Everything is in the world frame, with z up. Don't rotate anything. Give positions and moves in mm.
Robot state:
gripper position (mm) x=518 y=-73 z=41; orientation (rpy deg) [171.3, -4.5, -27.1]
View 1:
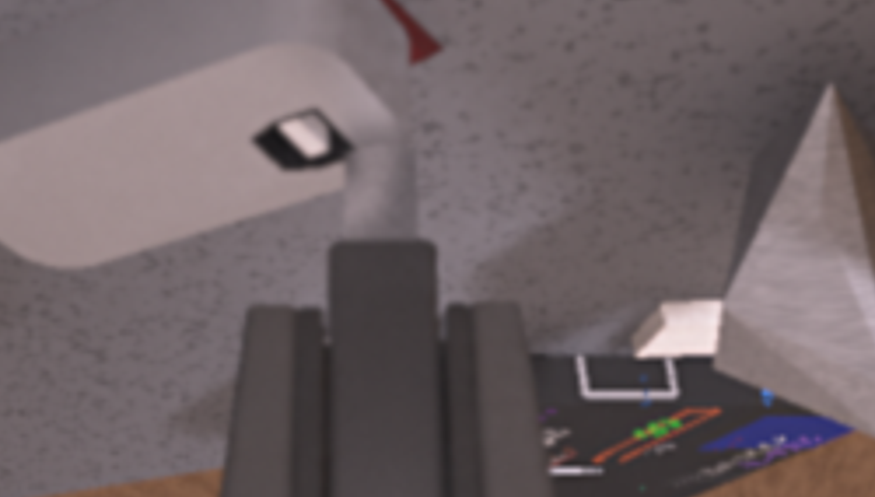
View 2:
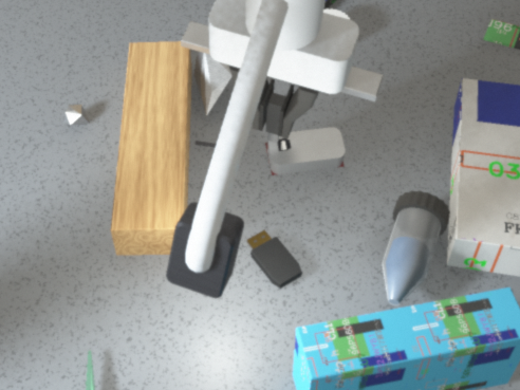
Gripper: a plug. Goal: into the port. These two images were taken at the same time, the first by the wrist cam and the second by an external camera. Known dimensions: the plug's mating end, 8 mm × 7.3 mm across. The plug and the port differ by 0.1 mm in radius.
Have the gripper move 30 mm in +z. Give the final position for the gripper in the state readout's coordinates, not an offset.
x=518 y=-73 z=71
